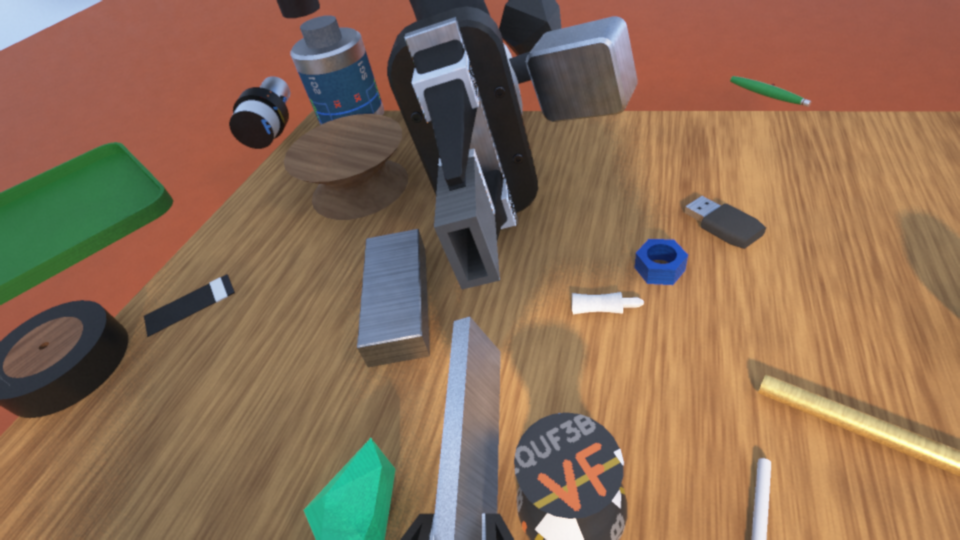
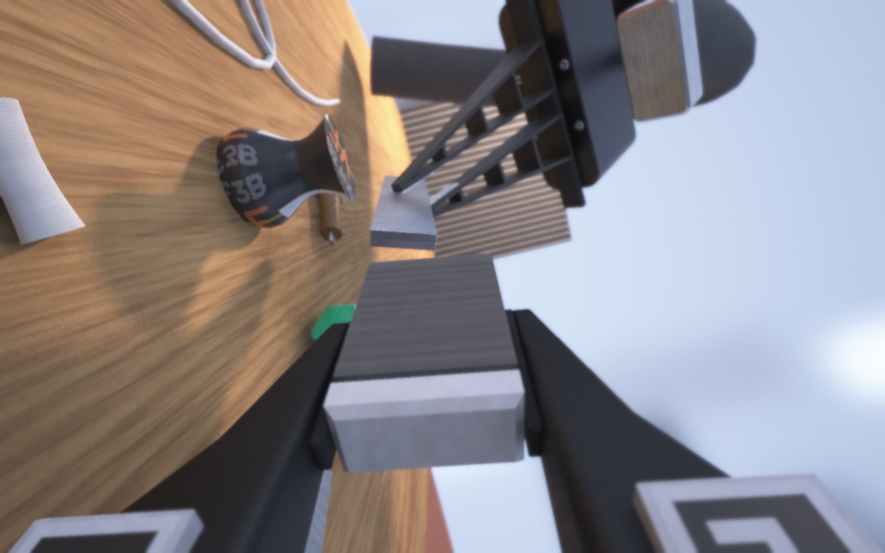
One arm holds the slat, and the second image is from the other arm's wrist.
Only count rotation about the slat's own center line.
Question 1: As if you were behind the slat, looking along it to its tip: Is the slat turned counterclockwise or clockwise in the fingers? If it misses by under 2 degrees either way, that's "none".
counterclockwise

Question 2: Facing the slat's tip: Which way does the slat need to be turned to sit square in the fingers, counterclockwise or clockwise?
counterclockwise

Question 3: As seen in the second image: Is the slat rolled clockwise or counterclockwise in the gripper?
clockwise

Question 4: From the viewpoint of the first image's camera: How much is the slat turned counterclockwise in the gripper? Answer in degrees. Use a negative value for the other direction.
28.1
